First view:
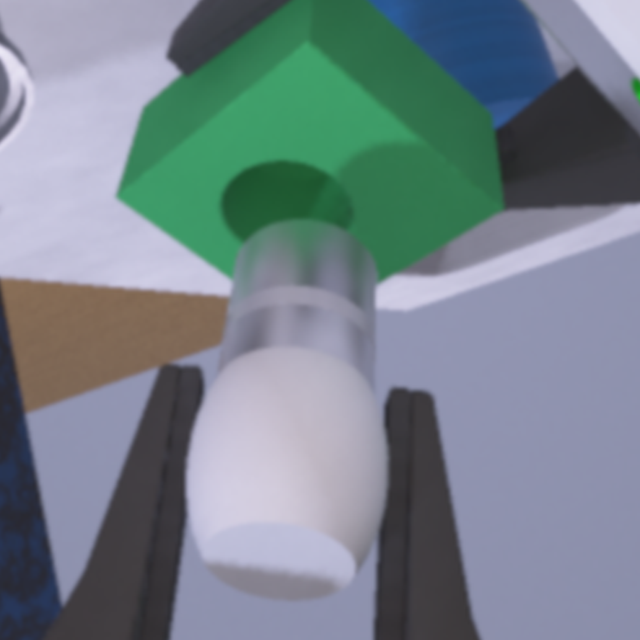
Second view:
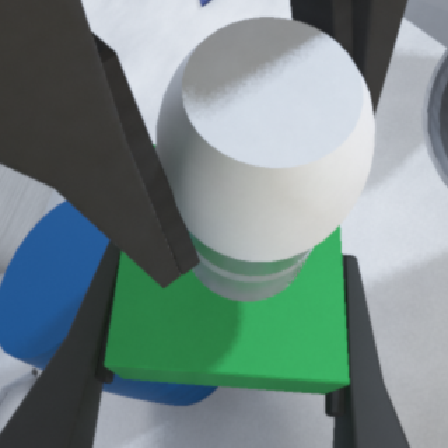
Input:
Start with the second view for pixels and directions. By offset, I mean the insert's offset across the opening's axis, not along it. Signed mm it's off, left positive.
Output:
-1 mm

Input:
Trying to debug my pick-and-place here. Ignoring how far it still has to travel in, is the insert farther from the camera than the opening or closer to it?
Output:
Closer
